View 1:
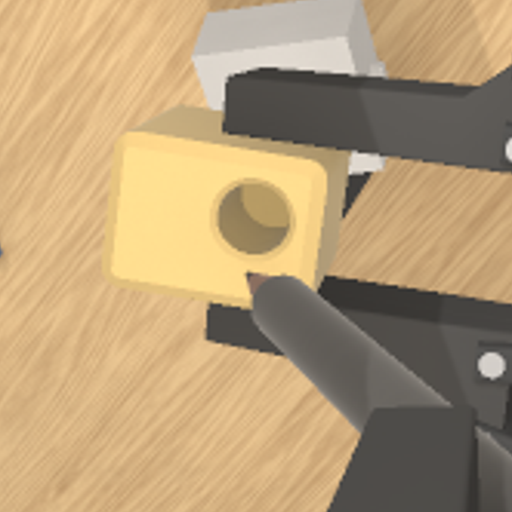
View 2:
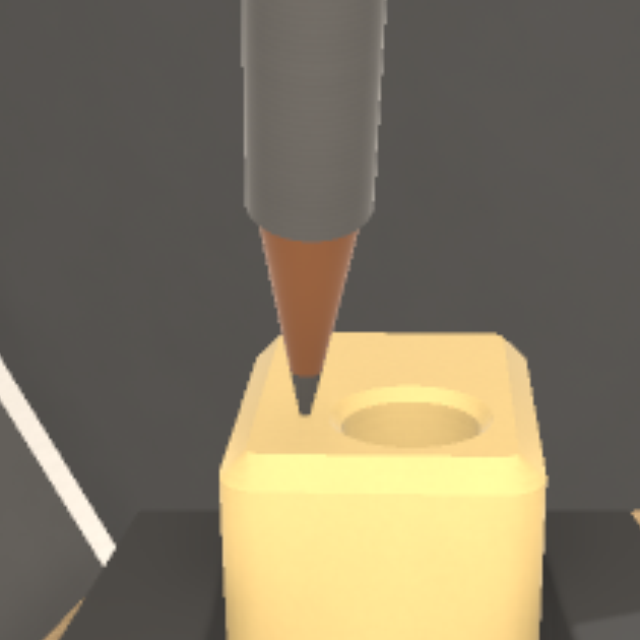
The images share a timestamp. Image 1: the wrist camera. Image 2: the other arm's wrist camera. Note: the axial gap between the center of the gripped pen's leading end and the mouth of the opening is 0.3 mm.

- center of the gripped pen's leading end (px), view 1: [248, 274]
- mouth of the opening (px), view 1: [252, 220]
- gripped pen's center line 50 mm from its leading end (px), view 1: [332, 352]
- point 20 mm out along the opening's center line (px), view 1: [229, 246]
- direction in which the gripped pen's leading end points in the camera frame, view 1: [-0.38, -0.21, 0.90]
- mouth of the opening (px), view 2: [410, 415]
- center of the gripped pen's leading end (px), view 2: [305, 412]
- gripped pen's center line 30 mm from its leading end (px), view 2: [311, 117]
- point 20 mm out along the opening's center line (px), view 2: [412, 187]
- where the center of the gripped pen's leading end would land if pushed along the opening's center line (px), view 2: [305, 416]
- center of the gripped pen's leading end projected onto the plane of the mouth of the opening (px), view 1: [248, 273]
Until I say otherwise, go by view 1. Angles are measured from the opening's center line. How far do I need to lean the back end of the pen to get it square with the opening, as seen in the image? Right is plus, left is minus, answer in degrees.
-23°
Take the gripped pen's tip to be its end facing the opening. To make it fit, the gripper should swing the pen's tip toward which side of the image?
Right
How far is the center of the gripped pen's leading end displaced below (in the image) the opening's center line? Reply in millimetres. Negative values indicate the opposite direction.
+9.1
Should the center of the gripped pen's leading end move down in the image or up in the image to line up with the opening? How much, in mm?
up, 9.1 mm
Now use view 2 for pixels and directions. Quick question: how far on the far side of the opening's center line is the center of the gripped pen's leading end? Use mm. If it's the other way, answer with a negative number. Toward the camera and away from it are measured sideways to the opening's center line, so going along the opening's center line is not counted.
-0.1
